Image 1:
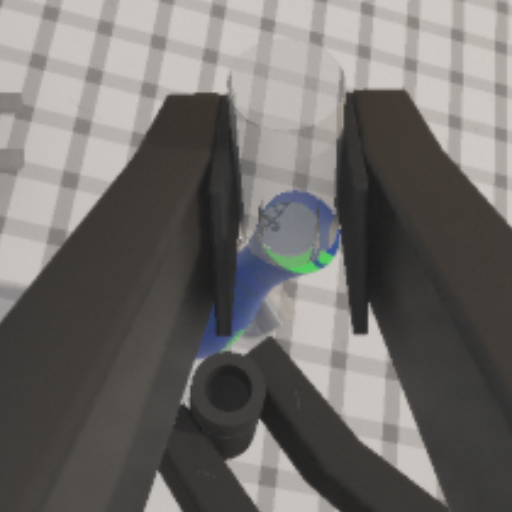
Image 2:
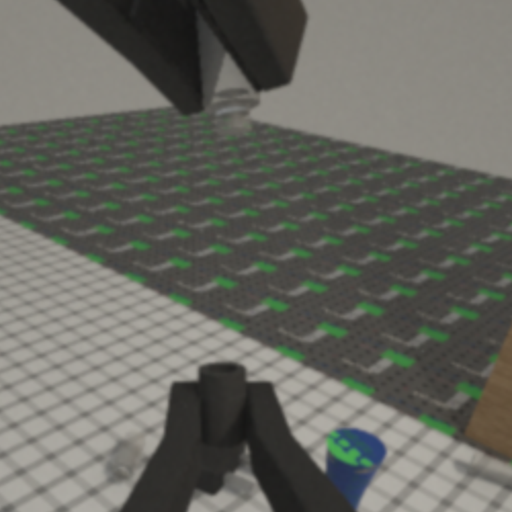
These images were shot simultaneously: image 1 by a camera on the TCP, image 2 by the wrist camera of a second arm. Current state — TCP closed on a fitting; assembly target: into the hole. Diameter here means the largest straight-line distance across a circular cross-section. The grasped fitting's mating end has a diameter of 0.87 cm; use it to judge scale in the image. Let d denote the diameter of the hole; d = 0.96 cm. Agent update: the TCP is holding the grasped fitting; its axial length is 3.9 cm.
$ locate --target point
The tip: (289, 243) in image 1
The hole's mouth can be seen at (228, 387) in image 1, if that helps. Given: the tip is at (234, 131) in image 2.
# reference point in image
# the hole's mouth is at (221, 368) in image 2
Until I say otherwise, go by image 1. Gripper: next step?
Tilt the fitting's tail end 7° right, pivoting on its tip. Shift the fitting 5.1 mm left. Then push it straight in.
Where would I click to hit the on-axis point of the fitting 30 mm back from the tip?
(286, 125)
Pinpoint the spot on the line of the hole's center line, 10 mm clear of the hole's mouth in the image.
(231, 369)
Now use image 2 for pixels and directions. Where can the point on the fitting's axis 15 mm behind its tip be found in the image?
(229, 65)
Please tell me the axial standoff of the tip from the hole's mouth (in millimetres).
64.4 mm
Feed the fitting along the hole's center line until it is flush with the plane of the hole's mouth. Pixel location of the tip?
(233, 371)
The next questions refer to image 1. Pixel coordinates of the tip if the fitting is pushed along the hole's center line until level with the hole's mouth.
(253, 392)
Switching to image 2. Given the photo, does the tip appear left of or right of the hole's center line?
Right
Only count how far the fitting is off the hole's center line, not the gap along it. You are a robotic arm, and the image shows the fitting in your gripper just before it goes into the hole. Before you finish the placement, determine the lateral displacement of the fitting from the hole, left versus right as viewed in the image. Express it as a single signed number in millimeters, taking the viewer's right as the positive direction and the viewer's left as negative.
+3.6 mm
